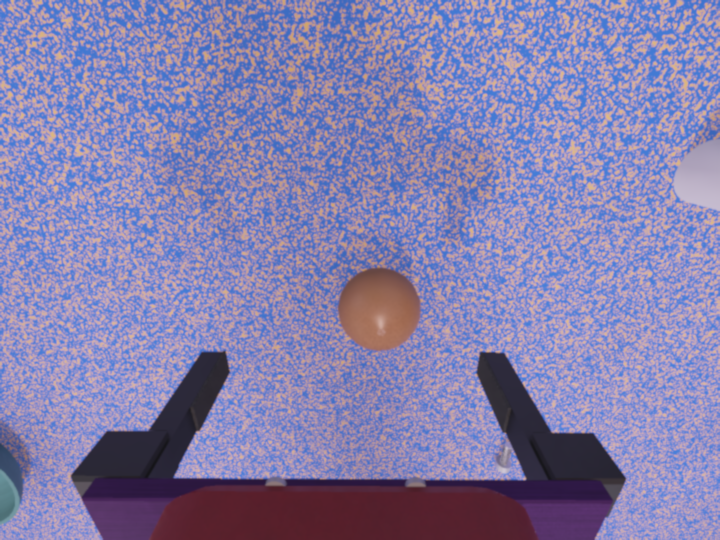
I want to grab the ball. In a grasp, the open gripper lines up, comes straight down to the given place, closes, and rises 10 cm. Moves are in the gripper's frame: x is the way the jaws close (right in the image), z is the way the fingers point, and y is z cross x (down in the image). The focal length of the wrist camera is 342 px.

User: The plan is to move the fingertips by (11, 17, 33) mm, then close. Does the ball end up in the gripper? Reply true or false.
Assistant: false
